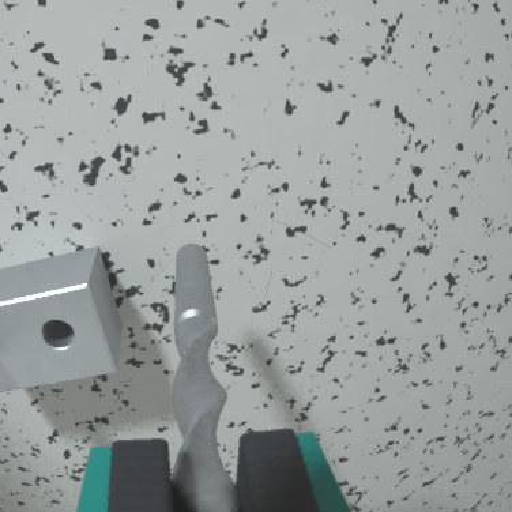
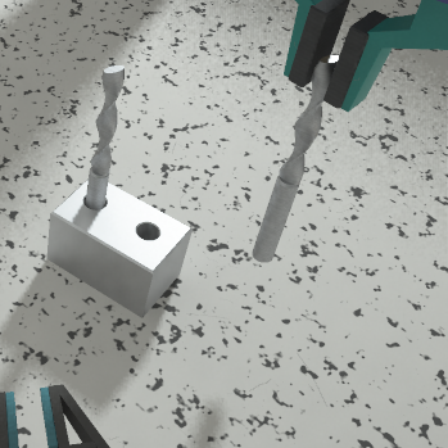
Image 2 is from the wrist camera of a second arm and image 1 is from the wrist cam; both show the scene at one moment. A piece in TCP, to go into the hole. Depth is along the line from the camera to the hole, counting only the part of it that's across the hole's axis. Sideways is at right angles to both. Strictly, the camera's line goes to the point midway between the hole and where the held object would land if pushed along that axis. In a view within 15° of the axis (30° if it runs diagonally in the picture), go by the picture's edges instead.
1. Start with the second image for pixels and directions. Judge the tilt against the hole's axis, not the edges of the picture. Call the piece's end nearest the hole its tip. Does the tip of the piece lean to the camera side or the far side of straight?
It leans to the camera side, by 3°.

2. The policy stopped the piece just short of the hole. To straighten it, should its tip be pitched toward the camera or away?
Its tip should be pitched away from the camera.

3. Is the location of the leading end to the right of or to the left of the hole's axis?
Right

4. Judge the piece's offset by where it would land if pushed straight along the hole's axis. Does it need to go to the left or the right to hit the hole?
left

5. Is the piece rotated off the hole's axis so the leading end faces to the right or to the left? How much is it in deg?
Right, 2 degrees

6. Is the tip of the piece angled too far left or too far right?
Too far right
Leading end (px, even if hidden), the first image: (191, 257)
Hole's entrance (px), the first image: (57, 334)
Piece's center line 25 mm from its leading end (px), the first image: (194, 297)
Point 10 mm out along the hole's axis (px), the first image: (51, 353)
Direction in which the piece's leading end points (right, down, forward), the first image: [0.01, -0.31, 0.95]
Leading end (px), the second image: (261, 256)
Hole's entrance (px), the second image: (148, 231)
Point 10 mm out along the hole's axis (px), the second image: (152, 214)
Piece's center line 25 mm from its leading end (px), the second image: (278, 209)
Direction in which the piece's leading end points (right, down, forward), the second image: [-0.04, 0.72, 0.70]
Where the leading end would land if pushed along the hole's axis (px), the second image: (260, 260)
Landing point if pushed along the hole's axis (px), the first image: (190, 254)

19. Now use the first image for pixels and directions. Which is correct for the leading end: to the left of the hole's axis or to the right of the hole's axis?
Right

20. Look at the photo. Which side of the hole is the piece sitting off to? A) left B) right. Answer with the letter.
B

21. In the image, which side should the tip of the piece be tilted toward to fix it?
Left
